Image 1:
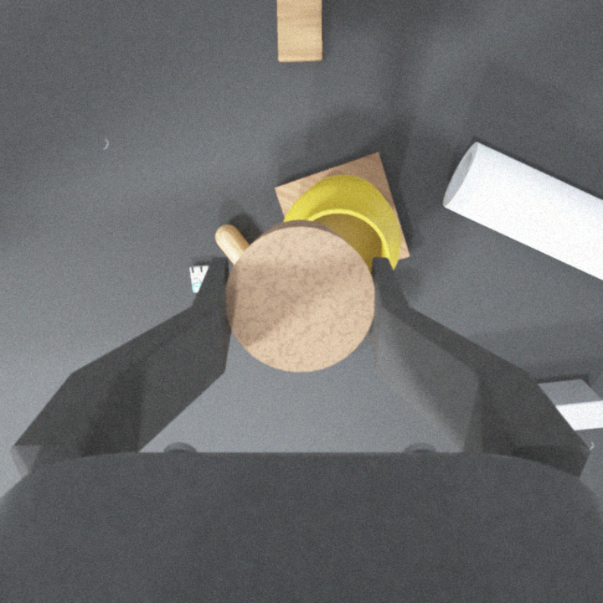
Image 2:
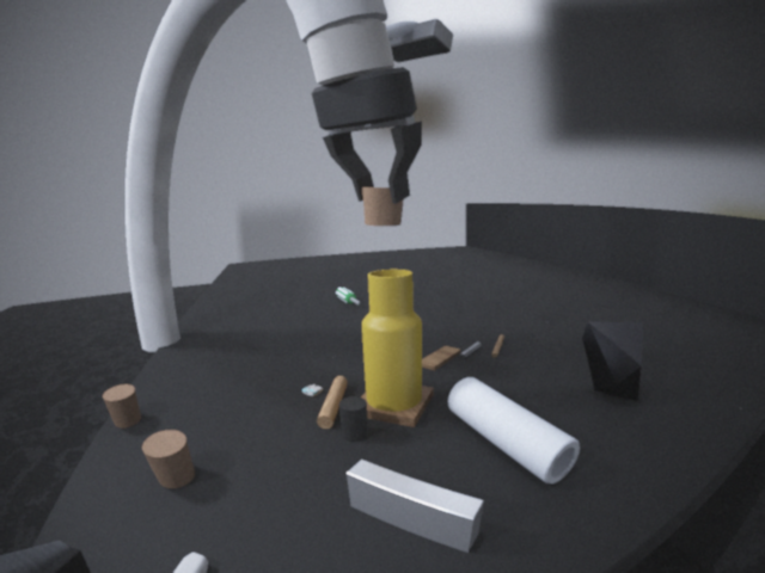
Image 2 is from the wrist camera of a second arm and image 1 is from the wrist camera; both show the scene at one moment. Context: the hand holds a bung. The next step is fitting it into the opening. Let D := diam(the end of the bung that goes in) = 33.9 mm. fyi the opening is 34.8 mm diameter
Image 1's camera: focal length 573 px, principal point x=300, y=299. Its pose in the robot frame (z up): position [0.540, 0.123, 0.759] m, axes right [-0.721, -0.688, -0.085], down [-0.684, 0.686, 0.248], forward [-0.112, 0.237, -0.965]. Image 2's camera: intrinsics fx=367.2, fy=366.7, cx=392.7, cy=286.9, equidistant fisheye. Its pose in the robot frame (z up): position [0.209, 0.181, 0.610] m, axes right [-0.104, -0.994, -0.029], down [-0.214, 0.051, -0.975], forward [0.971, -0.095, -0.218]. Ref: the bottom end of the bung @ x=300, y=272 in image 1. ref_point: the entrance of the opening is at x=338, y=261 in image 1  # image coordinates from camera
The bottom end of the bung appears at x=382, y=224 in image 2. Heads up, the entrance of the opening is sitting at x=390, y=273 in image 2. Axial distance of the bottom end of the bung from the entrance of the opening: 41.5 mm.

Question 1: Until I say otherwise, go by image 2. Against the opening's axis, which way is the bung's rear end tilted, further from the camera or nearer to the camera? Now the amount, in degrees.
nearer, 4 degrees

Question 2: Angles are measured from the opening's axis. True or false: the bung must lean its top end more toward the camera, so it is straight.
False

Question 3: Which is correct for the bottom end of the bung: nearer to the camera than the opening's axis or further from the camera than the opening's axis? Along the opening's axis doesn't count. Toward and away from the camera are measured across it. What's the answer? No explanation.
further

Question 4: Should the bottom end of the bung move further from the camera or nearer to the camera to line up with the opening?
nearer

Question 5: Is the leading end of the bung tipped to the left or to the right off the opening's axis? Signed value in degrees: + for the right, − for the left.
-3
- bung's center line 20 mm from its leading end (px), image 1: x=300, y=289
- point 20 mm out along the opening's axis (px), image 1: x=336, y=272
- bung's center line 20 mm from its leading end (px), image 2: x=383, y=201
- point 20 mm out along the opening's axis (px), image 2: x=389, y=249
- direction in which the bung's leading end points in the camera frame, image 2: [-0.03, 0.96, 0.28]
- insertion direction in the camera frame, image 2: [0.03, 0.98, 0.22]
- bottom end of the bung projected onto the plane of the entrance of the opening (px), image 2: x=384, y=271
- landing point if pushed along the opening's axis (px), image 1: x=309, y=249

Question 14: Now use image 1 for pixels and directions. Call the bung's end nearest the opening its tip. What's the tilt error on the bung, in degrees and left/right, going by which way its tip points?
5° left

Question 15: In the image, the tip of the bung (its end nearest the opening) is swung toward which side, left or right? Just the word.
left
